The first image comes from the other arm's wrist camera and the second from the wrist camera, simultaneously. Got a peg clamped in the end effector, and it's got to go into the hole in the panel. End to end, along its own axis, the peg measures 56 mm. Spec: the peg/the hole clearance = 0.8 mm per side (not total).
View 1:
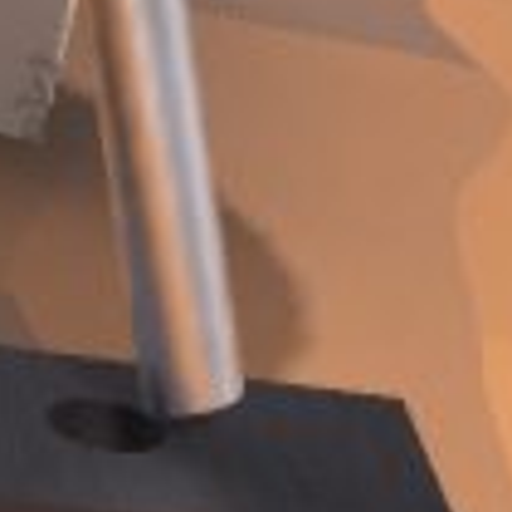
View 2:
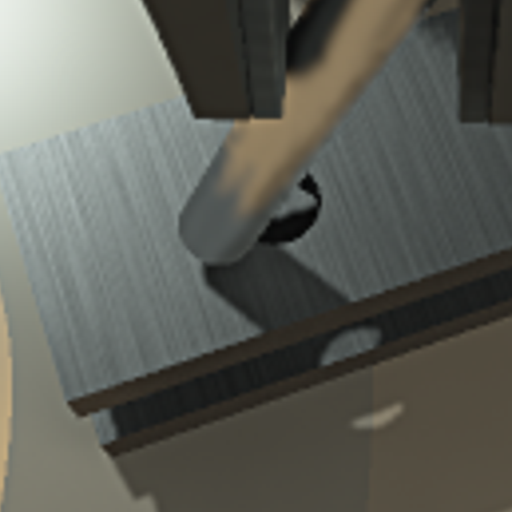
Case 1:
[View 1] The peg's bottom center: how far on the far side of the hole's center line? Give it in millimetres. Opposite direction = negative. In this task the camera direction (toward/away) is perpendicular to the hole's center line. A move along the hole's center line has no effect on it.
3
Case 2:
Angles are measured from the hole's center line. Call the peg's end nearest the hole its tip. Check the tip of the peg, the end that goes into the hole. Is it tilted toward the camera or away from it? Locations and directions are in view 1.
Toward the camera
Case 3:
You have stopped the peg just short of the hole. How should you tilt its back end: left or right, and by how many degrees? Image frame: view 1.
Right, 21°
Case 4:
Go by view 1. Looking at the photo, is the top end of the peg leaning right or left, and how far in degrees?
Left, 21°
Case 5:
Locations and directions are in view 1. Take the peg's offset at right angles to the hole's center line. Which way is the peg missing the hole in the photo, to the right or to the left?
It's missing it to the right.
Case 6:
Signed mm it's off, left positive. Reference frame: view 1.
-6 mm
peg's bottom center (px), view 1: (194, 396)
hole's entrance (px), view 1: (106, 425)
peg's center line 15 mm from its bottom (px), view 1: (164, 203)
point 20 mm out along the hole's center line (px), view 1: (164, 171)
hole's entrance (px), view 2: (275, 202)
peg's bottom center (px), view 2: (216, 228)
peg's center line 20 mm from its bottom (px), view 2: (274, 142)
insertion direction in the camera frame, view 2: [-0.03, 0.36, 0.93]
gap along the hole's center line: 2 mm
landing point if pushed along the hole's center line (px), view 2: (219, 238)
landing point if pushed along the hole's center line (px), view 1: (186, 426)
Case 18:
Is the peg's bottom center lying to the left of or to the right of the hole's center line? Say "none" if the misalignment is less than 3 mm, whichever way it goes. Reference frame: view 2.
left
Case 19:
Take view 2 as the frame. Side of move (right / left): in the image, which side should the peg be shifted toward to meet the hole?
Right
